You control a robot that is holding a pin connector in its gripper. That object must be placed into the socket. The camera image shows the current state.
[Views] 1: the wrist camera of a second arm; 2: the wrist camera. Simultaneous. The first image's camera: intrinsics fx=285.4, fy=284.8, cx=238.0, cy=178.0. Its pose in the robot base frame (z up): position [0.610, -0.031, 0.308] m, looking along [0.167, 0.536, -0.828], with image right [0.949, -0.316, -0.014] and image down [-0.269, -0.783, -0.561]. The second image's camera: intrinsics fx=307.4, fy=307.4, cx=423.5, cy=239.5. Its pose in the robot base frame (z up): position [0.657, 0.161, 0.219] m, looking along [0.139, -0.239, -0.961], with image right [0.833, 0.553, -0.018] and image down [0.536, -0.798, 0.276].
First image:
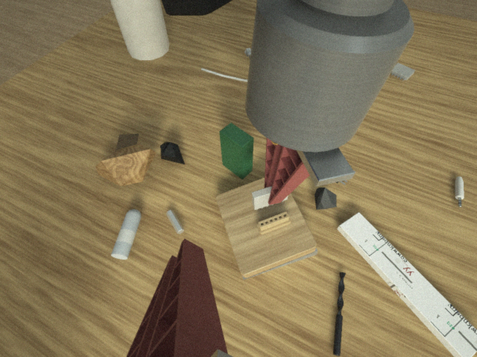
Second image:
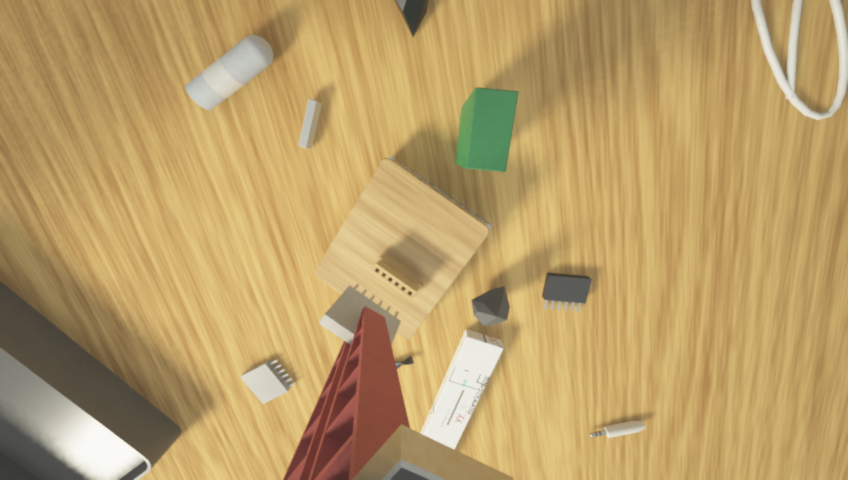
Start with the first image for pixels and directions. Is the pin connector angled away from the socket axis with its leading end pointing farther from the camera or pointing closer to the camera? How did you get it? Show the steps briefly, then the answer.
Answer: If it were straight, the pin connector would be seen about 26° from end-on
It's seen about 21° from end-on
Its tail end leans 26 - 21 = 5° closer to the camera, so its leading end points farther from the camera
So: Farther
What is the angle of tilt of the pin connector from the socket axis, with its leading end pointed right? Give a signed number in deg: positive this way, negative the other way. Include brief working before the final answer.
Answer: Leading end at [269, 205]
30 mm back along its center line: [270, 192]
If it were straight, that would be at [267, 189]
The difference has a component of 3.0 px right
At about 1.18 px/mm, that's 3.0 / 1.18 = 2.5 mm
Its tail end leans asin(2.5 / 30) = 5° that way, so its leading end points left
So: -5
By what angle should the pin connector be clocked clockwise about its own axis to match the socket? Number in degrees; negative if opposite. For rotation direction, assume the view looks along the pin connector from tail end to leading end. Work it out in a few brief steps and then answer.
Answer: Across its leading end, its midline runs from [256, 209] to [283, 200]
Matched to the socket, that would run from [256, 209] to [282, 200]
So it's rolled about 2° clockwise
So: -2
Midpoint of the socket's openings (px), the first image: [273, 219]
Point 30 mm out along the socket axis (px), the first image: [271, 207]
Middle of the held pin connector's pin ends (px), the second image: [377, 299]
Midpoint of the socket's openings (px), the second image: [393, 281]
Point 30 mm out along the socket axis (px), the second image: [380, 299]
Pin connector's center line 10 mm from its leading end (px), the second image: [371, 308]
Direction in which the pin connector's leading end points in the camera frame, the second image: [0.15, -0.31, 0.94]
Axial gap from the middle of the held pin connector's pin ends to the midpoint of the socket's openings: 33.4 mm
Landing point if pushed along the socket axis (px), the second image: [392, 279]
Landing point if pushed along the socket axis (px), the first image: [271, 219]
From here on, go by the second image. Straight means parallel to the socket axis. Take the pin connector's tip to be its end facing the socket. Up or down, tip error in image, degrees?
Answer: Up 7°
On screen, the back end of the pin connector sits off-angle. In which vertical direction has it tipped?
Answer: Down
